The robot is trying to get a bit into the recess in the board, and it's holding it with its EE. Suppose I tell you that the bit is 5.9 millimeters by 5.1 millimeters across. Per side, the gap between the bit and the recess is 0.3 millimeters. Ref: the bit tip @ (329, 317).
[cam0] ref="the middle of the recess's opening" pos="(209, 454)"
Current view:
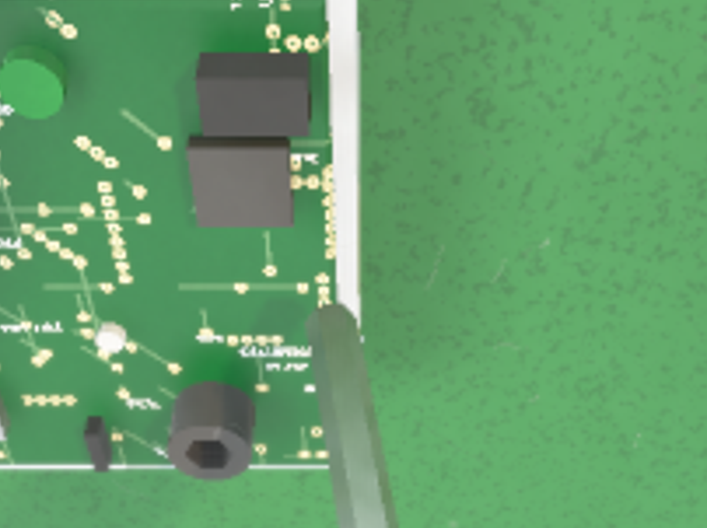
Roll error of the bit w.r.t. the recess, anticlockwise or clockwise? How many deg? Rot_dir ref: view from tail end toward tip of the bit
Can't tell exactly from this view: probably between 6° clockwise and 23° anticlockwise. A closer look or another angle would help.

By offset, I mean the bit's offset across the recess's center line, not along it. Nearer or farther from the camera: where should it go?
farther
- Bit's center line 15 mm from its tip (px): (349, 421)
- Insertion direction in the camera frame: [0.00, -0.76, 0.65]
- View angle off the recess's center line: 50°
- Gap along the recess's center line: 2.2 mm
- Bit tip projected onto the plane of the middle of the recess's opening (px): (330, 304)
